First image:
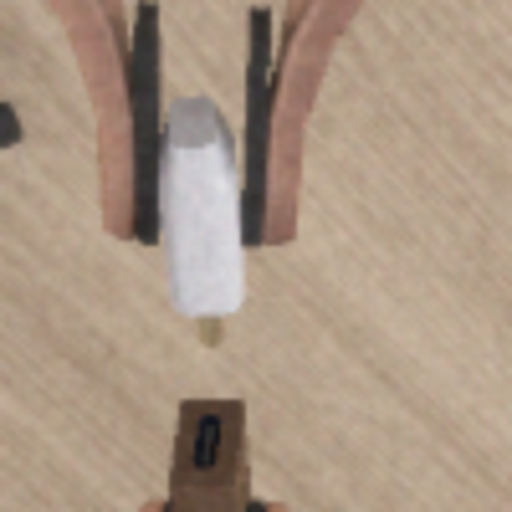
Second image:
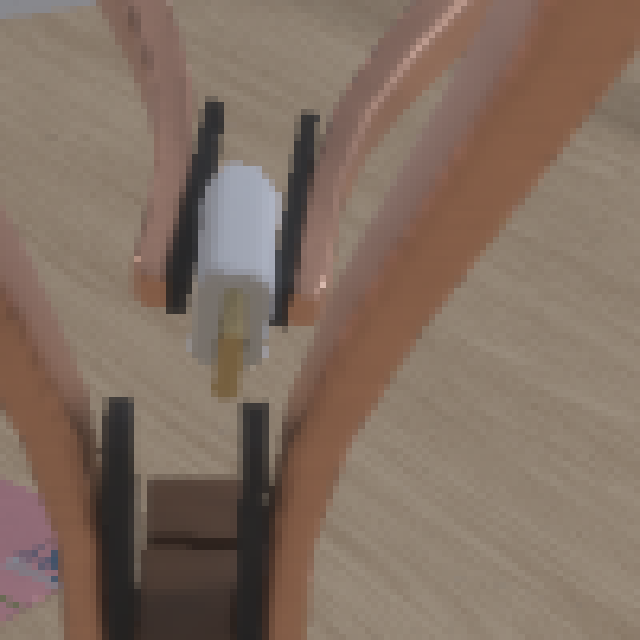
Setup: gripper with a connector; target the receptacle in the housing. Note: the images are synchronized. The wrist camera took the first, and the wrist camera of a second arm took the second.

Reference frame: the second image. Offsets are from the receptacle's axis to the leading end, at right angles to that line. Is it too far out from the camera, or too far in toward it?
Too far in toward the camera, 3 mm.
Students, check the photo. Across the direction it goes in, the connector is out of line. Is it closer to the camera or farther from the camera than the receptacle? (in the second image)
Closer
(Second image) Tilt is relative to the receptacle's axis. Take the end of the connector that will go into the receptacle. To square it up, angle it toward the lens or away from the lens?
Toward the lens
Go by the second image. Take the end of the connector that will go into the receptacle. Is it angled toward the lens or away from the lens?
Away from the lens
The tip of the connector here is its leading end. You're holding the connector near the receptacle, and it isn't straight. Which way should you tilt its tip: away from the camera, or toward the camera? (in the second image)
toward
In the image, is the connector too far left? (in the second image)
No
